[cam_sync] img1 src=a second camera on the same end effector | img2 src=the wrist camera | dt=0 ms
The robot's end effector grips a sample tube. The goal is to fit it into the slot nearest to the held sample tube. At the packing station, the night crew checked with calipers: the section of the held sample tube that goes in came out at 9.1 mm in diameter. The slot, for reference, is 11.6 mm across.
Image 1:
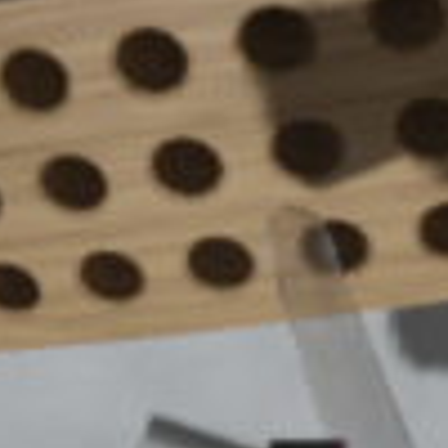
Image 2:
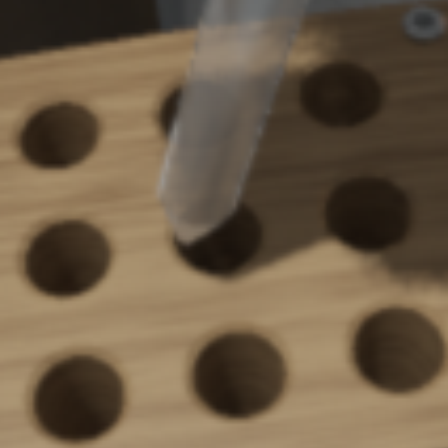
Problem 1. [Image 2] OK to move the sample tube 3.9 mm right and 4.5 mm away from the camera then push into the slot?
No. Tilt the sample tube's tail end 16° left and 3° towards the camera, pivoting on its tip. Then make that move, and push it straight in.
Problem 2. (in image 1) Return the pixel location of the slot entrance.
[306, 152]
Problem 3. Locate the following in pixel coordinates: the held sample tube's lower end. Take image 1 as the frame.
[285, 209]
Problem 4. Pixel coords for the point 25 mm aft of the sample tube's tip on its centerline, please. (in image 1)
[316, 297]
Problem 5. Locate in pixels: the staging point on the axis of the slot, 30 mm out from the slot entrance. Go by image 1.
[290, 272]
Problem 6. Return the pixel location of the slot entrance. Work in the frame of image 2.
[217, 231]
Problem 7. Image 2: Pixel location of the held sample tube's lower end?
[185, 234]
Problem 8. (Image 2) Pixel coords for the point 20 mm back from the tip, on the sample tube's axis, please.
[217, 128]
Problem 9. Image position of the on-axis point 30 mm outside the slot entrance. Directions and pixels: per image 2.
[196, 88]
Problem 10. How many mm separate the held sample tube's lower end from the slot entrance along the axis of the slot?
8.0 mm
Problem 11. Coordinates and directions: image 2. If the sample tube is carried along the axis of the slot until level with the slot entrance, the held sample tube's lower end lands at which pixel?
[192, 266]
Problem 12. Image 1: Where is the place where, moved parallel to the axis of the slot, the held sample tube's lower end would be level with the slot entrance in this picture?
[290, 179]
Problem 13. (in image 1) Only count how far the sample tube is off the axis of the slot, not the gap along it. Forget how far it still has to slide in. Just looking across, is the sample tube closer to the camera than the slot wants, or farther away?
farther away
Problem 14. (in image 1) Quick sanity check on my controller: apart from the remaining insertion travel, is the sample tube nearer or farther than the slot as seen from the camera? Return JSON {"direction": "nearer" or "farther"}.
{"direction": "farther"}
